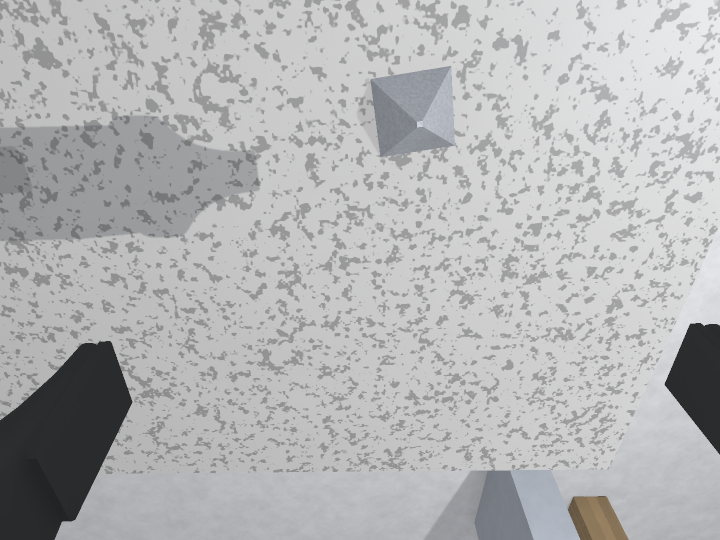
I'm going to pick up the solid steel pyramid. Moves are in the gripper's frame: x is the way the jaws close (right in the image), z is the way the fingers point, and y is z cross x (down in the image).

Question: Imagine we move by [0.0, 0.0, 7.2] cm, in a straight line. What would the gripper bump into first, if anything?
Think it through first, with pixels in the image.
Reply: Path of the gripper's tip: [402, 362] to [378, 210]
Height above the table: 12.9 cm to 5.7 cm
Nothing is in the way.
Answer: Nothing
